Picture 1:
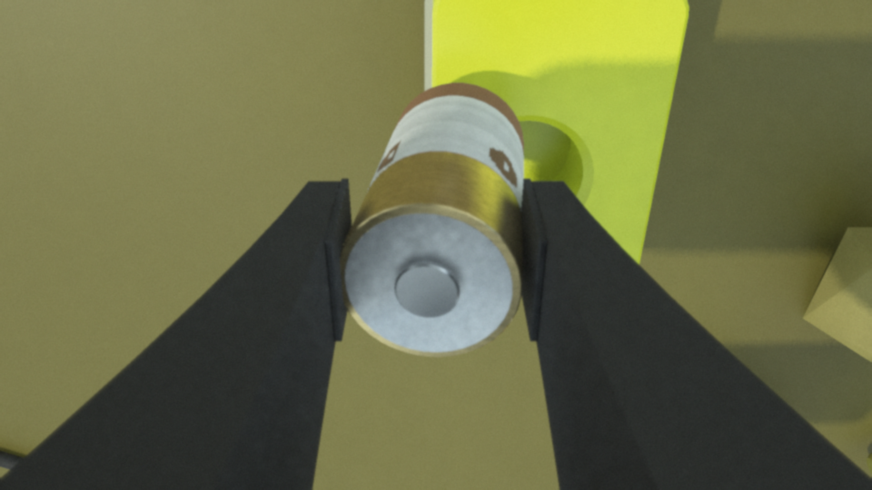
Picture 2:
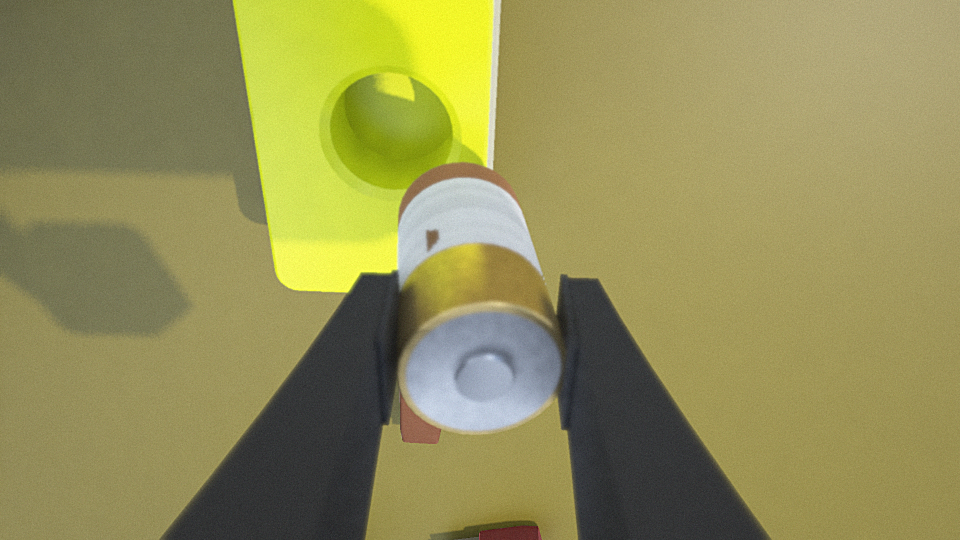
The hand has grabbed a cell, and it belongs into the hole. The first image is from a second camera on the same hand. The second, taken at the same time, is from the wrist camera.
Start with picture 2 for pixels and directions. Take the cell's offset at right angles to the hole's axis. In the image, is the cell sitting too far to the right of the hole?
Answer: Yes
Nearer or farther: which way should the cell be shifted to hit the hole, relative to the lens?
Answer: Nearer
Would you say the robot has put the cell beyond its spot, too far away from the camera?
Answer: Yes
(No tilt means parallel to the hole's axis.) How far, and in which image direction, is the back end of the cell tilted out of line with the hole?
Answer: 6.4° to the right
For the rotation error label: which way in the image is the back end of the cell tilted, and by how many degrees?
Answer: Right, 6.4°
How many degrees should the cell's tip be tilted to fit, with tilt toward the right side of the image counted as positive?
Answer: 6.4°
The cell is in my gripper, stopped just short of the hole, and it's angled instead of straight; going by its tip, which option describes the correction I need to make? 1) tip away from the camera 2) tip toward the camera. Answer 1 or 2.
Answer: 2
